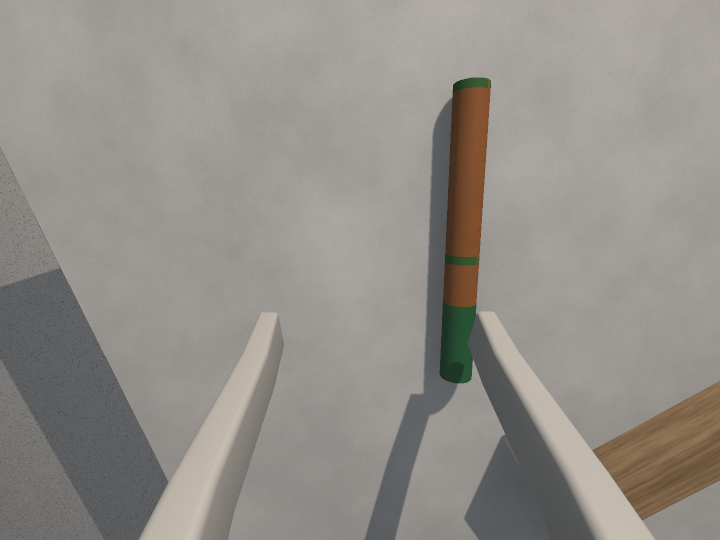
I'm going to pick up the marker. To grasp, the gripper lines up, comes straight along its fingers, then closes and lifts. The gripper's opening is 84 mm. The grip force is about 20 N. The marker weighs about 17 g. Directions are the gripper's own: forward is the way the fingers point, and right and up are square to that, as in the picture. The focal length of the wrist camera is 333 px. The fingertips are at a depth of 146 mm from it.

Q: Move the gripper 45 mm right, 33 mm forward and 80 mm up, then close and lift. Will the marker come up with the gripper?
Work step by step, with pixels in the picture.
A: Open fingertips: (389, 116) and (609, 118)
Their height above the table: 33 mm
Way in: clear.
Between the pads: nothing. They close 14 mm short of it.
Answer: No

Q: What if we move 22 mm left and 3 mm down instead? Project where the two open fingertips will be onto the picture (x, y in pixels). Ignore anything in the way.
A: (232, 335) and (421, 334)
